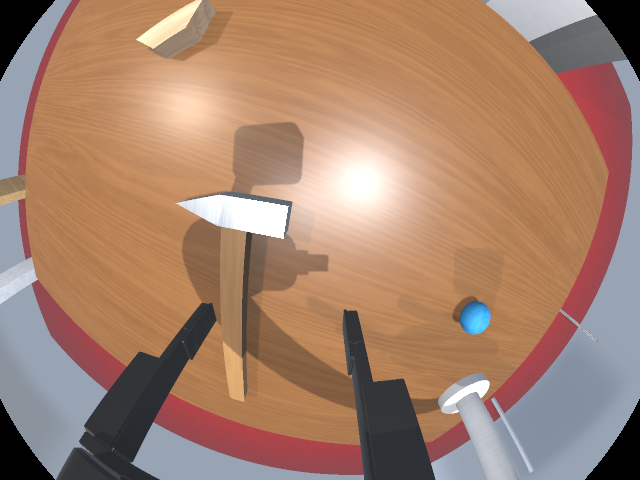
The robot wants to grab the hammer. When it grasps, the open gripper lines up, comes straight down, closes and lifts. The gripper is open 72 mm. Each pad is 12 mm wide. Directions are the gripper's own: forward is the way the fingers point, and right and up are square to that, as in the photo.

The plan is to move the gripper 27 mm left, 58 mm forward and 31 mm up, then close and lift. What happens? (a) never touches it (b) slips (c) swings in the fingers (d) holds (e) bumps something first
d

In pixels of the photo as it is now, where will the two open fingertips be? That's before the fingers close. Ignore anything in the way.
(209, 231) and (300, 232)

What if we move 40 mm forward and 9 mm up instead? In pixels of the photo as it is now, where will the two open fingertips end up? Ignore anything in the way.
(235, 268) and (338, 270)

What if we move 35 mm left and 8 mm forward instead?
(174, 297) and (278, 308)

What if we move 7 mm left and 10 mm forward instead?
(210, 301) and (328, 308)

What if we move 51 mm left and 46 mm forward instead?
(183, 272) and (266, 277)
